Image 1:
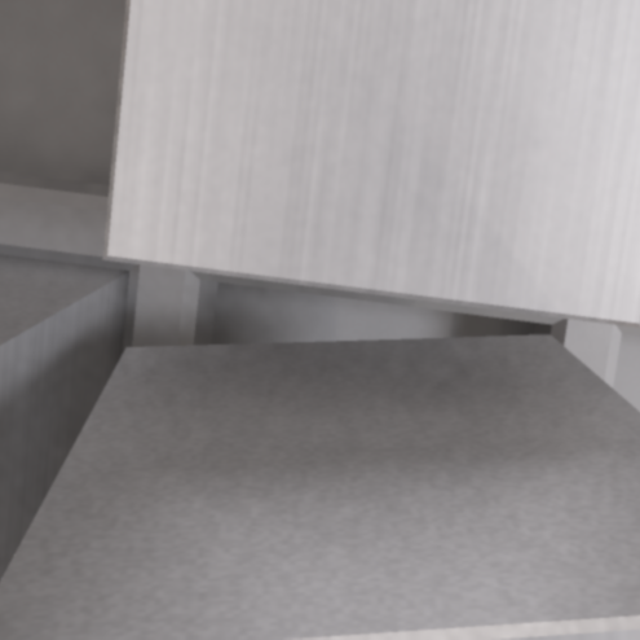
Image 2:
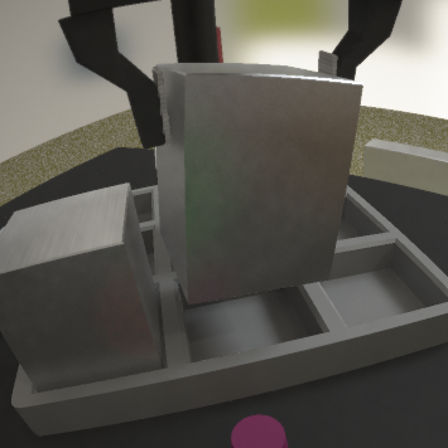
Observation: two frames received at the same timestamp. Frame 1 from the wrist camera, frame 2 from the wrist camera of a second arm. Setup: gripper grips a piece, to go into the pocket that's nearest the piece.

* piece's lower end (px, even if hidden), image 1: (345, 539)
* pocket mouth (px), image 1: (354, 476)
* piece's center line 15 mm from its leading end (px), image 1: (354, 592)
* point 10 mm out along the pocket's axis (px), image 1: (351, 499)
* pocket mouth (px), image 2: (243, 302)
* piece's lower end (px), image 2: (237, 255)
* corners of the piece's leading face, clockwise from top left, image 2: (161, 234), (271, 220), (326, 280), (189, 304)
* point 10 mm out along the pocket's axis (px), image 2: (241, 284)
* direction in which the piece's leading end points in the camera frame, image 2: [-0.07, 0.79, 0.61]
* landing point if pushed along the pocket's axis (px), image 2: (243, 302)
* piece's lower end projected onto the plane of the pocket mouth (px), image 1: (354, 474)
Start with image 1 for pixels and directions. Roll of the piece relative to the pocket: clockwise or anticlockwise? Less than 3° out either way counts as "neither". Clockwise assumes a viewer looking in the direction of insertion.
anticlockwise
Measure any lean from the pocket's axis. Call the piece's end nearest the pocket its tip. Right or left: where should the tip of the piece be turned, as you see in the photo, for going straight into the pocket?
right
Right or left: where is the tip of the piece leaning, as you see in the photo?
left
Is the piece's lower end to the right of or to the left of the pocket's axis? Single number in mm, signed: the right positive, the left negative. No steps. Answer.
0.0
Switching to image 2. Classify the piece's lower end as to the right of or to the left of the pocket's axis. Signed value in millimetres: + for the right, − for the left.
0.0
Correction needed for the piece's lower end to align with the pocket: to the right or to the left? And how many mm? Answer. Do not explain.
0.0 mm
